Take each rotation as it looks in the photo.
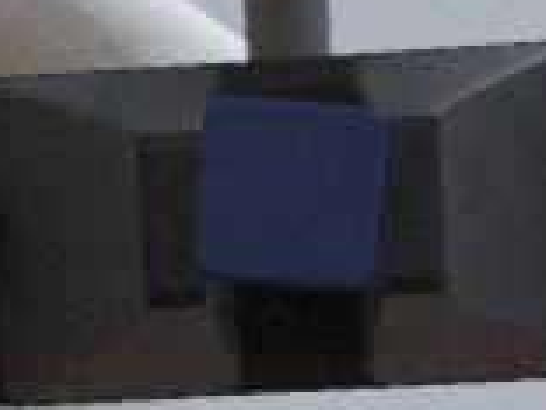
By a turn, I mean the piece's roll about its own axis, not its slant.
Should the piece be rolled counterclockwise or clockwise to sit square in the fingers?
Counterclockwise
